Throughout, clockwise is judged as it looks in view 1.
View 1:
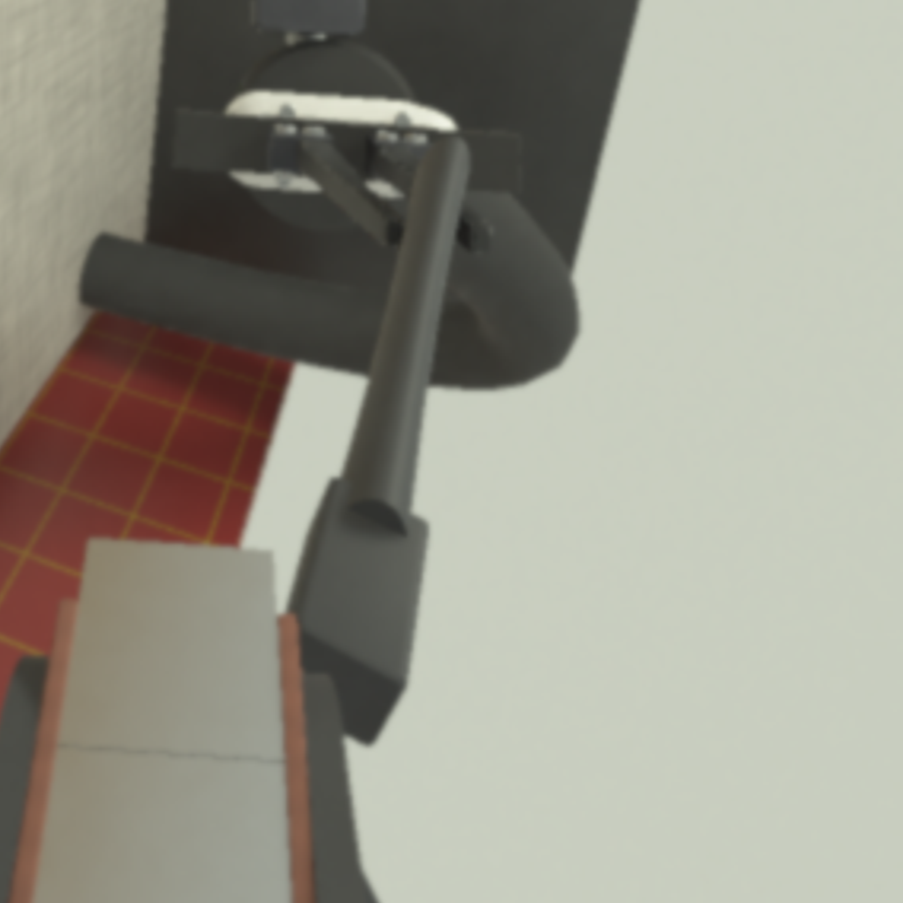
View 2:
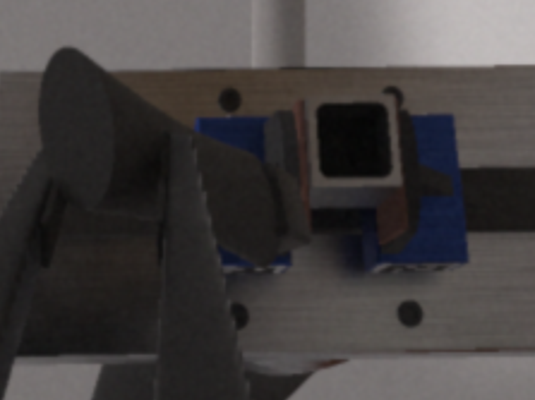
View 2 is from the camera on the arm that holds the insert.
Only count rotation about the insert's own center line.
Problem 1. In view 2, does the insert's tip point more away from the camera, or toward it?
away
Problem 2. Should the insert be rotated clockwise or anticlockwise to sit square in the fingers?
anticlockwise
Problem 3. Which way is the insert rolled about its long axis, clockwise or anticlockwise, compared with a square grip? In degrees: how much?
clockwise, 11°
